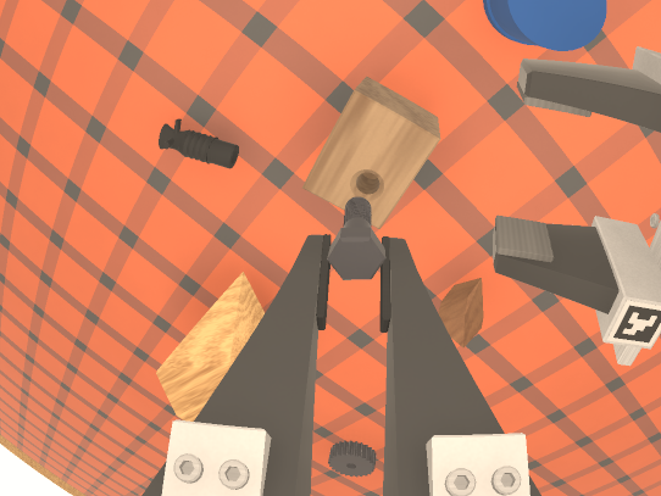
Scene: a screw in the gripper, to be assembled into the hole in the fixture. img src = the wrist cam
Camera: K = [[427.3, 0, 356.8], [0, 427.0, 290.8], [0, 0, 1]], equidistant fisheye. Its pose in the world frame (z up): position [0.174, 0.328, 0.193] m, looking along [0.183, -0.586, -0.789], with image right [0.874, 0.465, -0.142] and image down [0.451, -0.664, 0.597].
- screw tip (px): [358, 207]
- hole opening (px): [367, 185]
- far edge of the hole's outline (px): [363, 195]
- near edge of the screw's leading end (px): [361, 196]
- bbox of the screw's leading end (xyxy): [345, 196, 370, 219]
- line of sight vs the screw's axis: 26 degrees
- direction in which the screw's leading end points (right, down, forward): [0.02, -0.61, 0.79]
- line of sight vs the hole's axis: 24 degrees
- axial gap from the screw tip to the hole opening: 22.1 mm
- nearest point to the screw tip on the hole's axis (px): [358, 213]
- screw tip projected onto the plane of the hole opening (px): [367, 180]

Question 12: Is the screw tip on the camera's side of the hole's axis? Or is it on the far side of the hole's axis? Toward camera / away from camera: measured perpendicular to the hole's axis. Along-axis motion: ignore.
camera's side

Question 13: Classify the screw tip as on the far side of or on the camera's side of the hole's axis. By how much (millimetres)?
1.8 mm to the camera's side

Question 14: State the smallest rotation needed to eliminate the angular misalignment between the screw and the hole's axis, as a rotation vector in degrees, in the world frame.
[3, -6, 0]

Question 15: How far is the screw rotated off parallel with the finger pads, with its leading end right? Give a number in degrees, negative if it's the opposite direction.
0

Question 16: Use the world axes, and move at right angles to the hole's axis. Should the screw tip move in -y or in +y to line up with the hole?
-y

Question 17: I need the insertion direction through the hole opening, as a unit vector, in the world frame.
[0.00, 0.00, -1.00]

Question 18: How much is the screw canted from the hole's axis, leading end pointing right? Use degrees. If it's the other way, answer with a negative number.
-7
